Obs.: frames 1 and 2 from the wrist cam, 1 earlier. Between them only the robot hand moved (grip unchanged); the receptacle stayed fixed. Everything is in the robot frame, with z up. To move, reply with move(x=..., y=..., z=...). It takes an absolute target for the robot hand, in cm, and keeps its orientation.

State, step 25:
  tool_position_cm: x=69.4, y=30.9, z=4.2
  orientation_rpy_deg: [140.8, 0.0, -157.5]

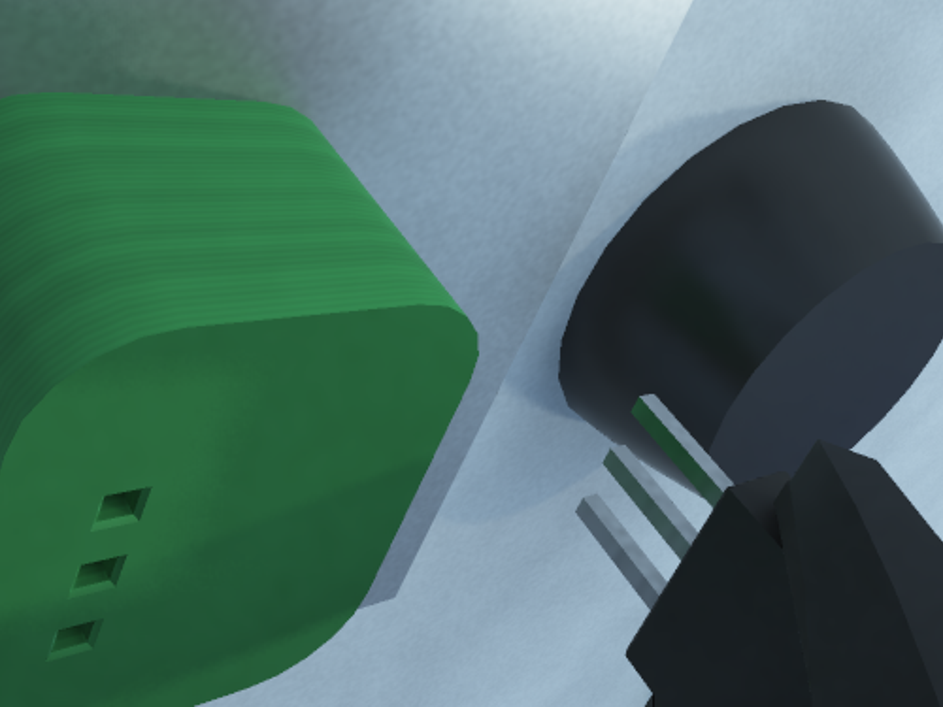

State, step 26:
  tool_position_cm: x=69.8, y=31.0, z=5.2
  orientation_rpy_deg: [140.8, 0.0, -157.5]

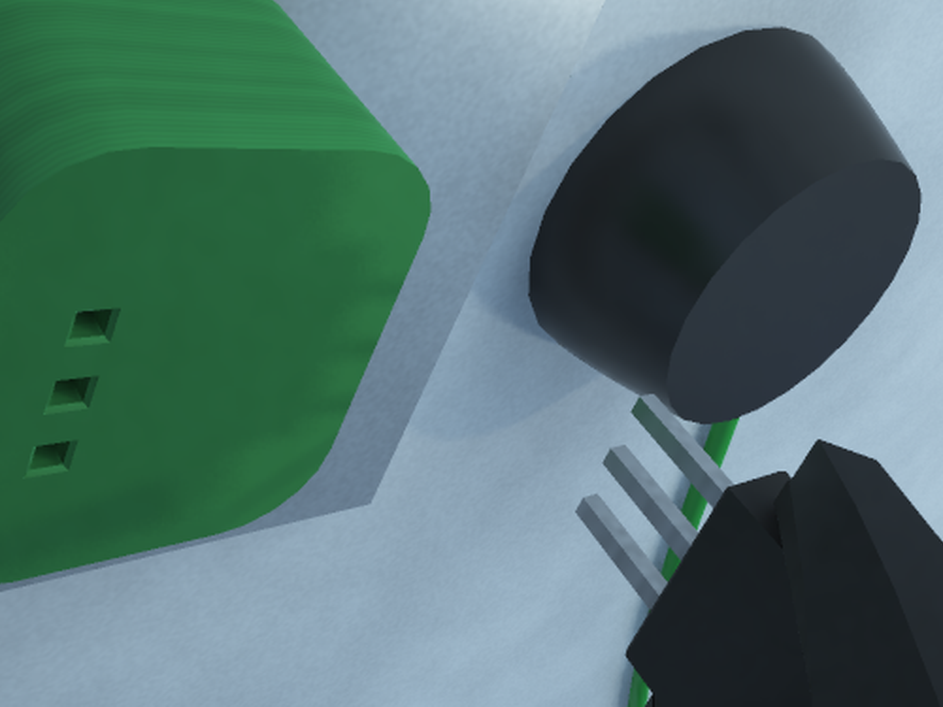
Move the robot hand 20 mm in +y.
move(x=69.8, y=33.0, z=5.2)
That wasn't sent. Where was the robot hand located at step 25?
x=69.4, y=30.9, z=4.2
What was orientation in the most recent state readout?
[140.8, 0.0, -157.5]
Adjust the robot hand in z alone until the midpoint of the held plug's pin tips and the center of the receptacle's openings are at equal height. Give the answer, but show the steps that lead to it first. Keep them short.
Now at x=69.8, y=31.0, z=5.2
Move by x=0.0, y=0.0, z=-1.2
x: 69.8 + 0.0 = 69.8
y: 31.0 + 0.0 = 31.0
z: 5.2 - 1.2 = 4.0
=> move(x=69.8, y=31.0, z=4.0)
